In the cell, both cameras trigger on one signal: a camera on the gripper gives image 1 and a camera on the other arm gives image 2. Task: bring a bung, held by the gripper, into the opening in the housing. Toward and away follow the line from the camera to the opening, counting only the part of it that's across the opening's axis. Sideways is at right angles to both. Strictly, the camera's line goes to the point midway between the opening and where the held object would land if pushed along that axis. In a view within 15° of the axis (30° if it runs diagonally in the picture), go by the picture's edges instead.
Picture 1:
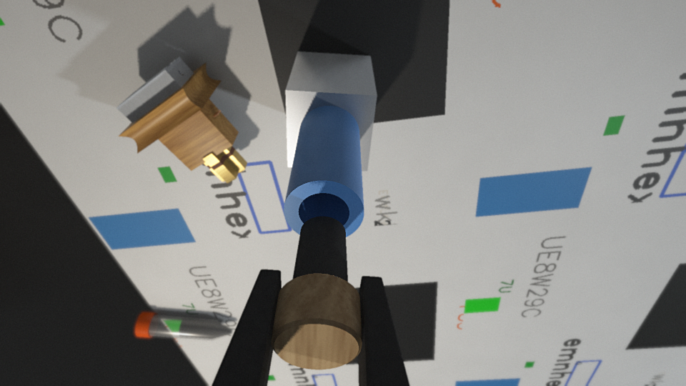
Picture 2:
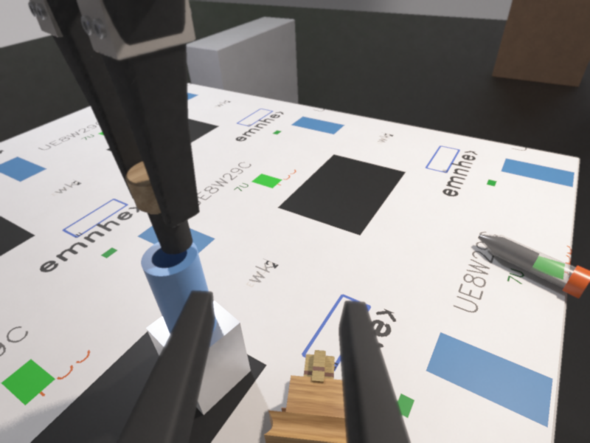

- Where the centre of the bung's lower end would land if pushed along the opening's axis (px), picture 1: [323, 225]
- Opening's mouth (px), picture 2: [169, 255]
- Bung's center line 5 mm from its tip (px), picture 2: [174, 236]
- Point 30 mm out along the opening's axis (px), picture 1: [319, 276]
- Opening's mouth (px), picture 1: [323, 213]
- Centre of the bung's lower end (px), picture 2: [177, 243]
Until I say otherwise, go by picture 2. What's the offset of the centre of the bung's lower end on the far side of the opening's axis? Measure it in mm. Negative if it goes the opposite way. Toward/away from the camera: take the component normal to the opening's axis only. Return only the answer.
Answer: 2.4
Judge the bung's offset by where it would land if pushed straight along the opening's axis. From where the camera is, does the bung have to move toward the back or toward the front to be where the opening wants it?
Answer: front
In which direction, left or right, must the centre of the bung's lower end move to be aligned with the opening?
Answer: Left
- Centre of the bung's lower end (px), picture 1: [323, 233]
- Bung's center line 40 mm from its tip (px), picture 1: [317, 329]
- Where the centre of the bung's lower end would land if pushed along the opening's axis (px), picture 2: [179, 249]
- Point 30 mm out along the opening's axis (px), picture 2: [154, 211]
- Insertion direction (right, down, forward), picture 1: [0.02, -0.62, 0.78]
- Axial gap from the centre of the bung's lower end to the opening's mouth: 4.3 mm
